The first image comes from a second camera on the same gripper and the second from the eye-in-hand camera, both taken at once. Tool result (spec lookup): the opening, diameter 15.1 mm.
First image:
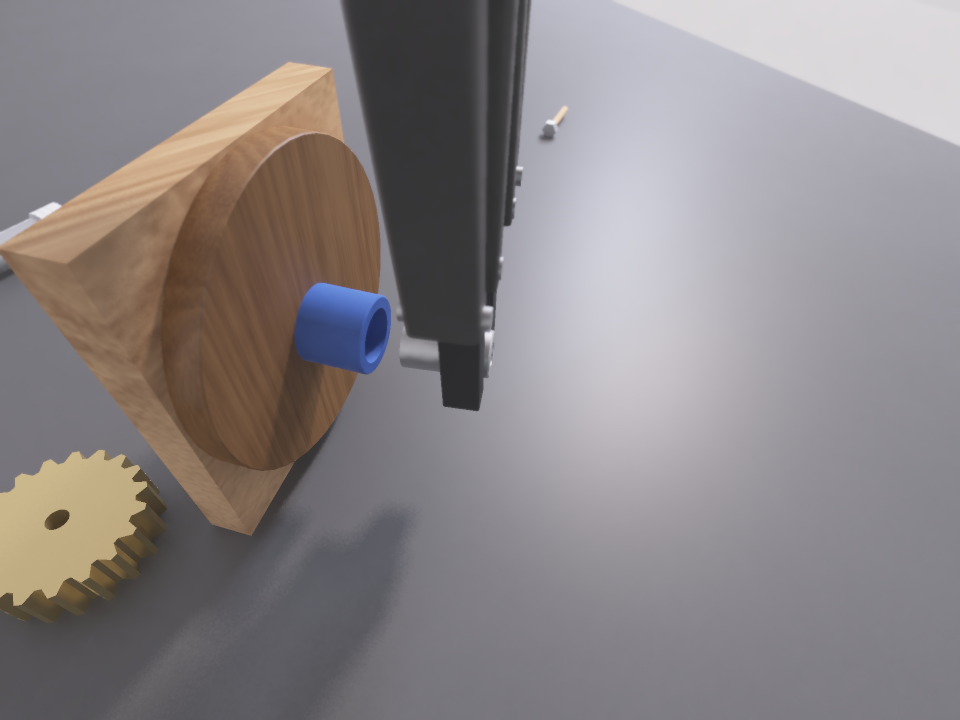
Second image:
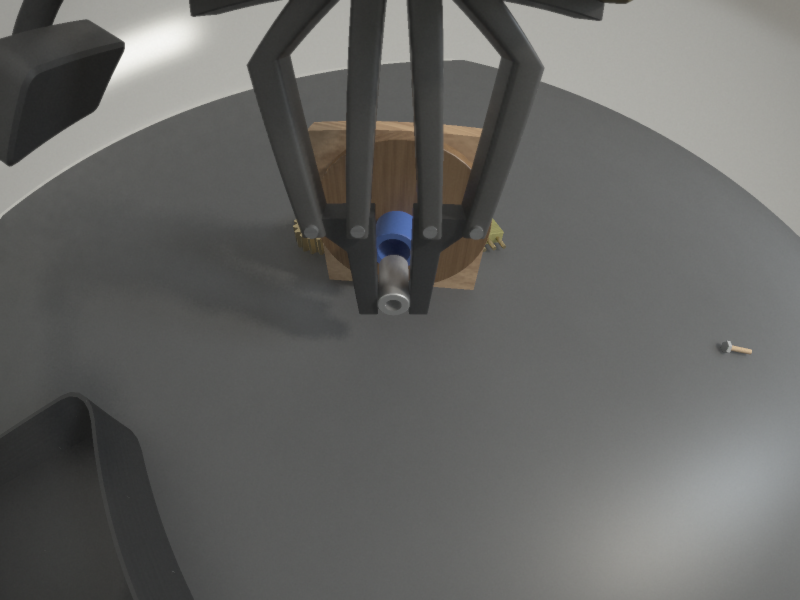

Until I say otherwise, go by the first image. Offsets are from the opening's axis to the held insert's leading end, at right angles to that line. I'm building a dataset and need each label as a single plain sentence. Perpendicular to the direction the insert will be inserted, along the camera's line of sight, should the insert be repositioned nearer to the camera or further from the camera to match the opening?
It should be repositioned nearer to the camera.
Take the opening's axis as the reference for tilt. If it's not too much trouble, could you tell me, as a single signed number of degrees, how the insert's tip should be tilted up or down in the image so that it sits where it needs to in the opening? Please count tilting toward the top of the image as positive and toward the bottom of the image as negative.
+5°
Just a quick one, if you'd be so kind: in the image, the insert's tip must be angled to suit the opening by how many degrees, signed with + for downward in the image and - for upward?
-5°
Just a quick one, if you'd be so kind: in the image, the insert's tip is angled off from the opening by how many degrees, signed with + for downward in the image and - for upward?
+5°
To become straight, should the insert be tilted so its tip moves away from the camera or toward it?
It should be tilted so its tip moves away from the camera.
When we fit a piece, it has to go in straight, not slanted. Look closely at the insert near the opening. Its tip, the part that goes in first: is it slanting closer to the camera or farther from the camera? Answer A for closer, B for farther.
A
